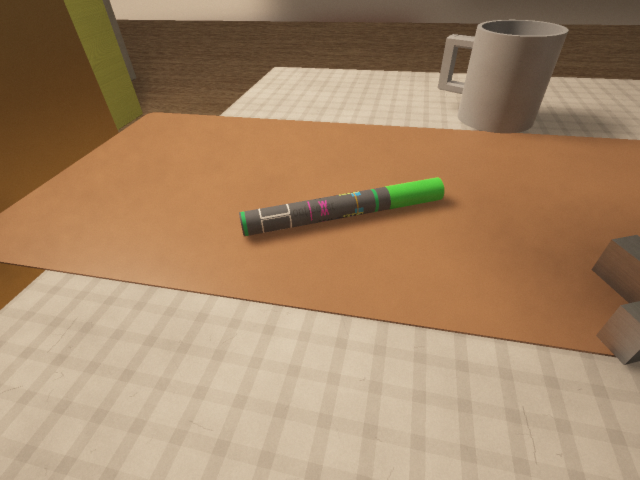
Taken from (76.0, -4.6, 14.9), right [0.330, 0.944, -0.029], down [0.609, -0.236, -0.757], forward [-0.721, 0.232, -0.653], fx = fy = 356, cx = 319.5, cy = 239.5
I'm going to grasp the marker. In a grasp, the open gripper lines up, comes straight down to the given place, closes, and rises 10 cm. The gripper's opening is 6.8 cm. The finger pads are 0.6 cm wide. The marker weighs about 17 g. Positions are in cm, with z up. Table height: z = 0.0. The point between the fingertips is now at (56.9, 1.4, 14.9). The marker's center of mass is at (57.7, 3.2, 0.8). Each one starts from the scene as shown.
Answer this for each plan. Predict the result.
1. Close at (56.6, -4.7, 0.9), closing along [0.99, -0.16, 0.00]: The fingers miss it, and close on air.
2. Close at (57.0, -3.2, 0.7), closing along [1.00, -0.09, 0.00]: It's held firmly, and lifts cleanly.
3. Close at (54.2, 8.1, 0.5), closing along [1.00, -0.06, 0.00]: A finger hits the marker on the way in.
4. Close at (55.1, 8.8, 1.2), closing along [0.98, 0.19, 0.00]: A finger hits the marker on the way in.
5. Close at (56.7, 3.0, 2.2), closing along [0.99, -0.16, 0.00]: The fingers miss it, and close on air.
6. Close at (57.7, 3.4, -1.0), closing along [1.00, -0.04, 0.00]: A finger hits the table on the way in.
